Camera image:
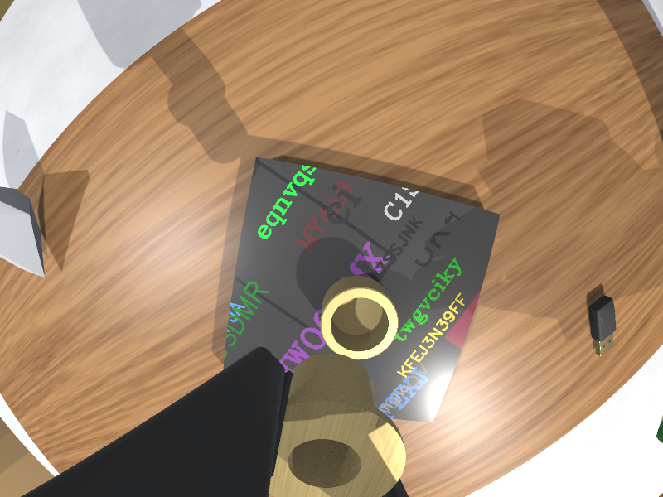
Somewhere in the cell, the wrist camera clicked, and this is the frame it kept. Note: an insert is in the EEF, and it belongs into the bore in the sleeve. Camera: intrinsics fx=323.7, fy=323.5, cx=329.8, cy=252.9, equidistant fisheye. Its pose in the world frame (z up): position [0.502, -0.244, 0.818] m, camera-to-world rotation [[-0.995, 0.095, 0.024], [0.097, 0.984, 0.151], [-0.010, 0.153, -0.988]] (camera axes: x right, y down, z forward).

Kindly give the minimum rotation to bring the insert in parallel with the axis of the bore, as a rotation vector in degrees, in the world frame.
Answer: [-2, -1, 0]

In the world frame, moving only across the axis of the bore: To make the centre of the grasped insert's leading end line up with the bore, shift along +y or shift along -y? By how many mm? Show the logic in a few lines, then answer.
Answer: Move right ≈ 9.1 mm, along [-1.00, -0.01, 0.00]
Move to the far side ≈ 2.7 mm, along [-0.01, 1.00, 0.00]
y: 9.1 × -0.01 + 2.7 × 1.0 = 2.6 mm
Final answer: +y, 2.6 mm

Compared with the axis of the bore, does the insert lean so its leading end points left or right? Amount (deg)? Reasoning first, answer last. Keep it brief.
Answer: Leading end at [330, 391]
20 mm back along its center line: [325, 455]
If it were straight, that would be at [328, 458]
The difference has a component of 3.1 px left
At about 6.52 px/mm, that's 3.1 / 6.52 = 0.5 mm
Its tail end leans asin(0.5 / 20) = 1° that way, so its leading end points right
Final answer: right, 1°

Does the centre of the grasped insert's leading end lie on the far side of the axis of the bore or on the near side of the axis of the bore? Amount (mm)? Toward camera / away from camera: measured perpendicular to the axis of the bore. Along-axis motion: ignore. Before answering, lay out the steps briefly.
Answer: Leading end at [330, 391], bore at [359, 325]
Gap along the axis ≈ 41.9 mm
Pushed straight in, it lands at [331, 320]
Its miss has a component of 7.6 px to the near side
Scale that way ≈ 2.83 px/mm
Offset = 7.6 / 2.83 = 2.7 mm
Final answer: near side, 2.7 mm

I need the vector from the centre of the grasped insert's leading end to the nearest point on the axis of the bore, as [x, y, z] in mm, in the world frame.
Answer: [-9.1, 2.6, 0.0]

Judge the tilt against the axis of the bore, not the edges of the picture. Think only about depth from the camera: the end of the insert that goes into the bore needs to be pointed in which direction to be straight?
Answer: Toward the camera

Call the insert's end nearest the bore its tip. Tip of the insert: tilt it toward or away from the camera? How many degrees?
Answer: Toward, 2°
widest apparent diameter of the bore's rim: 58 px
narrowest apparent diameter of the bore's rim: 53 px
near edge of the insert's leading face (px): [325, 353]
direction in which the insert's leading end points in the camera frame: [0.04, -0.12, 0.99]
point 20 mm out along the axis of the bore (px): [365, 352]
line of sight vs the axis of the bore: 22°
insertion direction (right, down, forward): [0.01, -0.15, 0.99]
